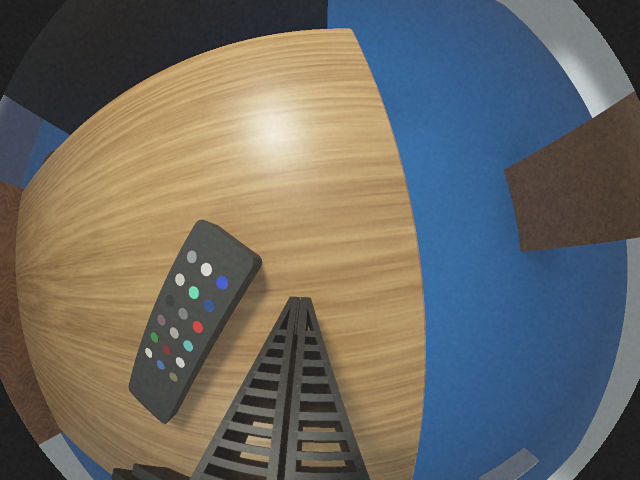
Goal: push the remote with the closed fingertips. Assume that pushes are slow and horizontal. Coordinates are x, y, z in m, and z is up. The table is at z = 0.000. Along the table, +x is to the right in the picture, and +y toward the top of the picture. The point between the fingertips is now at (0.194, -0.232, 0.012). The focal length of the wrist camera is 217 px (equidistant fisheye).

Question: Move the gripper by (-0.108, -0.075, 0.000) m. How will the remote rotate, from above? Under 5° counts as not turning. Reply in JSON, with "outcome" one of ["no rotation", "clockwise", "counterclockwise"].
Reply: {"outcome": "clockwise"}

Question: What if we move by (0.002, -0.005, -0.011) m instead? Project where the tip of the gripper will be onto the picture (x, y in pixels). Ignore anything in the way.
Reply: (306, 311)

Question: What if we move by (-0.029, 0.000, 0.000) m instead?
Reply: (247, 303)

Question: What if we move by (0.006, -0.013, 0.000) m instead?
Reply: (312, 328)

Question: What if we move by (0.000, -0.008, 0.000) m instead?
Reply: (301, 319)

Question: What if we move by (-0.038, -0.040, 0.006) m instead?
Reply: (233, 370)

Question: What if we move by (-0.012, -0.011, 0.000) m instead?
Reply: (279, 325)

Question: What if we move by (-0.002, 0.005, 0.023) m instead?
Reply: (290, 305)
